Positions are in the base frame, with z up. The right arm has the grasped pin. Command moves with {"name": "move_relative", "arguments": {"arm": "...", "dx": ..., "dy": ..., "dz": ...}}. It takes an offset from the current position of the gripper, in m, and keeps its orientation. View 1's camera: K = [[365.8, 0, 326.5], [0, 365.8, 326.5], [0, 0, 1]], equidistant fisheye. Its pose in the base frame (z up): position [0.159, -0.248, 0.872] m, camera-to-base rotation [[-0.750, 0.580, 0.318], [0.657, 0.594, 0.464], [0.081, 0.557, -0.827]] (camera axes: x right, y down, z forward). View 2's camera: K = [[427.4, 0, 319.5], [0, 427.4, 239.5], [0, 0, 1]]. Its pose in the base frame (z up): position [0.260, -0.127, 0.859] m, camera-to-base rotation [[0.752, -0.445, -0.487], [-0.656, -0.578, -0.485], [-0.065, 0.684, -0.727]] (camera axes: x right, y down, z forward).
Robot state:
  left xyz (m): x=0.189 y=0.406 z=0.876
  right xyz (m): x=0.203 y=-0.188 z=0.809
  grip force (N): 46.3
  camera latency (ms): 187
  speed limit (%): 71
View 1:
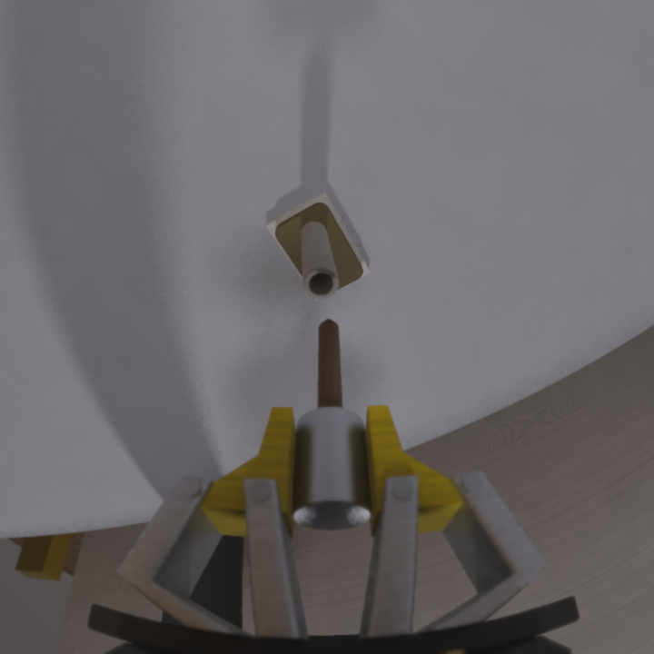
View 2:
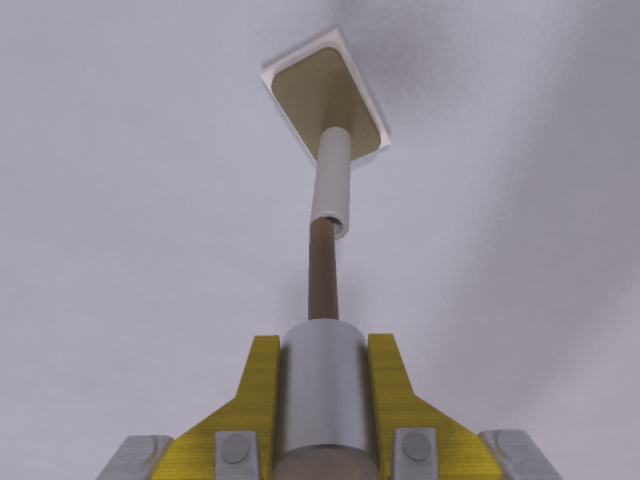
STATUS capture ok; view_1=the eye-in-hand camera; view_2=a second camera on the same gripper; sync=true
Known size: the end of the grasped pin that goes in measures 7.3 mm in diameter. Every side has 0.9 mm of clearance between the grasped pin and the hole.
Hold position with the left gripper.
{"name": "move_relative", "arguments": {"arm": "left", "dx": 0.000, "dy": 0.000, "dz": 0.000}}
